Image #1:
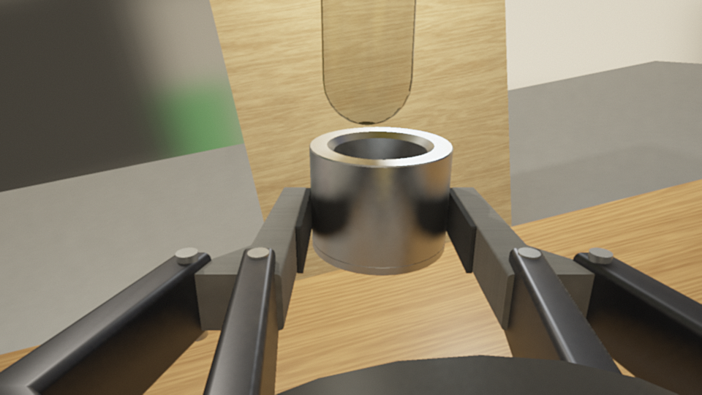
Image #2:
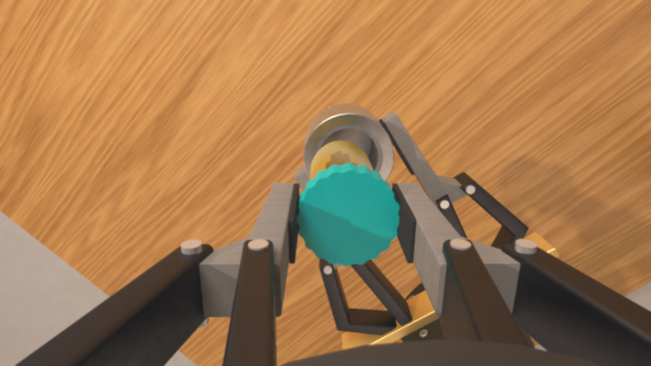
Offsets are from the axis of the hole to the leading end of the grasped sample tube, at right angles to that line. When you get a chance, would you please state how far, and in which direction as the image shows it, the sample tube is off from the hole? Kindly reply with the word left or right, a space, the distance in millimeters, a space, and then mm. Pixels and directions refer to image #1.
left 4.3 mm

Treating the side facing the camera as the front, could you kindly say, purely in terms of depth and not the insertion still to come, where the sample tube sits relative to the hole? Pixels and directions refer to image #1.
Behind it

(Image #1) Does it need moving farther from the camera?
No.
